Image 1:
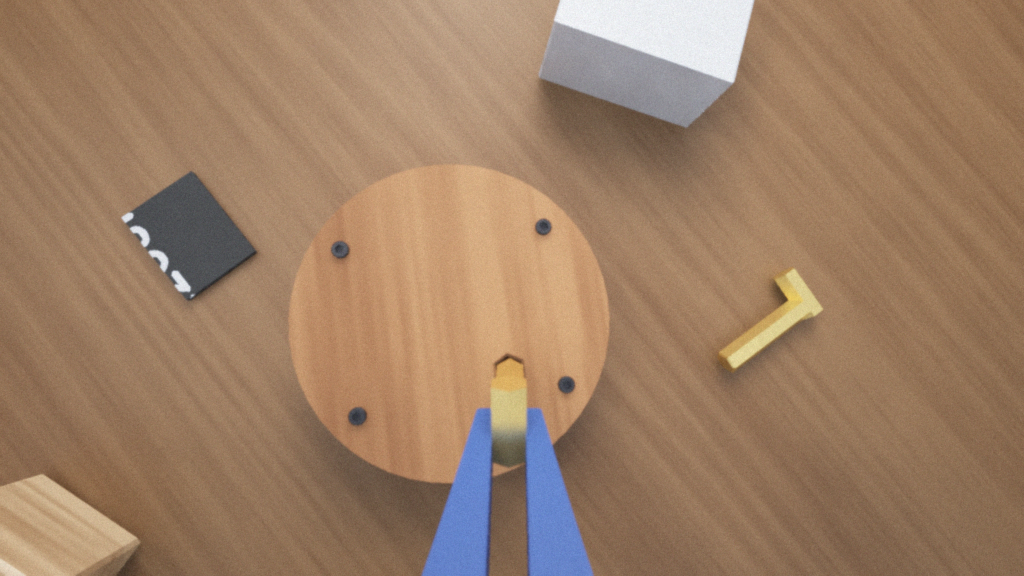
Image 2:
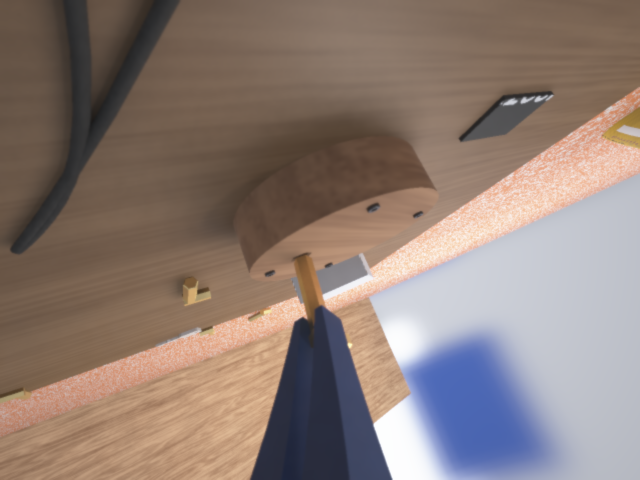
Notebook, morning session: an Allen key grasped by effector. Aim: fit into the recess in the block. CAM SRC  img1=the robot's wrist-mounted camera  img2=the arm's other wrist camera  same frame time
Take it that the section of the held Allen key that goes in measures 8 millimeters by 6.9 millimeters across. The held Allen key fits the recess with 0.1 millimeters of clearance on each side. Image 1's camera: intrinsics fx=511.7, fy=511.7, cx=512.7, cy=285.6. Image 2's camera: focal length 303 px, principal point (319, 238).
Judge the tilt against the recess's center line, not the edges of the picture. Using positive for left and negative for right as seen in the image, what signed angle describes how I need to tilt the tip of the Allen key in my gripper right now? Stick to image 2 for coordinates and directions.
5°
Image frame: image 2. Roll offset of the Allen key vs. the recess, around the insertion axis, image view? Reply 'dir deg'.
cw 7
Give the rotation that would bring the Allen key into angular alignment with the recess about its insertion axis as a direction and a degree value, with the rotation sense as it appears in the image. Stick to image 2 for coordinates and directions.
anticlockwise 7 deg
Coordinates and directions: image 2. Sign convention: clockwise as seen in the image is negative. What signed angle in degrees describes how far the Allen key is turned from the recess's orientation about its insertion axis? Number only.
-7
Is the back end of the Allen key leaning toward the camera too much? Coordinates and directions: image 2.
Yes
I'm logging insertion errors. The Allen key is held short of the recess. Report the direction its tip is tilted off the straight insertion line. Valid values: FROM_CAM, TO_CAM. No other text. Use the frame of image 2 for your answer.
FROM_CAM
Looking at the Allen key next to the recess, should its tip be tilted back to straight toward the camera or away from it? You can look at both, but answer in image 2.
Its tip should be tilted back toward the camera.
